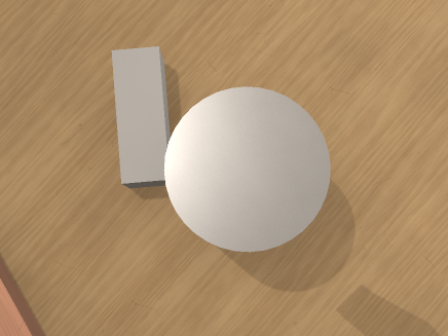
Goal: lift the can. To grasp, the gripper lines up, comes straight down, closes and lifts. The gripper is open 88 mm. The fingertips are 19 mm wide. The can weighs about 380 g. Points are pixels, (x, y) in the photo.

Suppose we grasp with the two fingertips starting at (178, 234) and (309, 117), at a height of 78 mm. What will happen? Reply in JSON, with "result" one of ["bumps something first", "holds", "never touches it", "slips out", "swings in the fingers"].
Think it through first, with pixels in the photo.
Way in: clear.
The fingers overlap it by 32 mm from their tips.
Width at the pads: 73 mm
Once gripped, the pads press on it head-on.
Weight: about 380 g
Center of mass: (242, 180), 1 mm horizontally from the middle of where it's gripped
The pads can hold that.
Answer: {"result": "holds"}
